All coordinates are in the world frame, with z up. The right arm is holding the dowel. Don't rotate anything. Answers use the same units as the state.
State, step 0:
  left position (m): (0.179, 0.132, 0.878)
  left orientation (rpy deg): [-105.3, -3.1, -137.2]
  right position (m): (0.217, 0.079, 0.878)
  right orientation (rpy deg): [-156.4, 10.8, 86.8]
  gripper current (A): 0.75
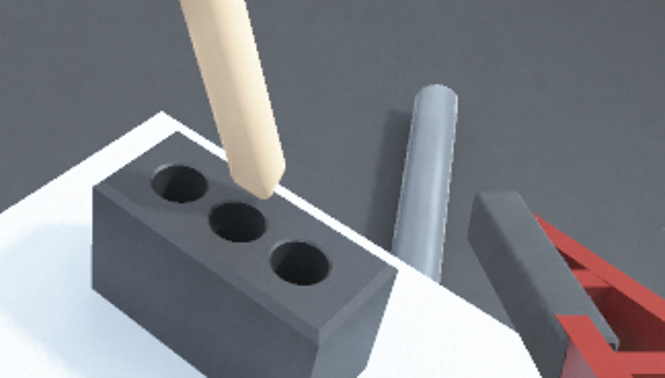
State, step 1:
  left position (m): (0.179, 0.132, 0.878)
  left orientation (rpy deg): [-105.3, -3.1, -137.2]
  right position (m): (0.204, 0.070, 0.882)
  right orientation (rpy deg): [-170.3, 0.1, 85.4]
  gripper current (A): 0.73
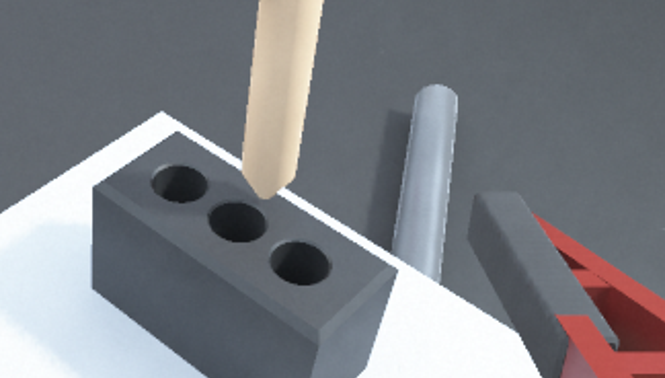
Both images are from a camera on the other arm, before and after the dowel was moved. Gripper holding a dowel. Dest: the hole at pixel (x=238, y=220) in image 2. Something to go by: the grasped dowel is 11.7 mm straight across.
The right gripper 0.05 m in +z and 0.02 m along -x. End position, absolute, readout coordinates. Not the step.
(0.184, 0.070, 0.932)
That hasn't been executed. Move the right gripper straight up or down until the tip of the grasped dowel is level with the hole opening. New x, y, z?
(0.204, 0.070, 0.879)
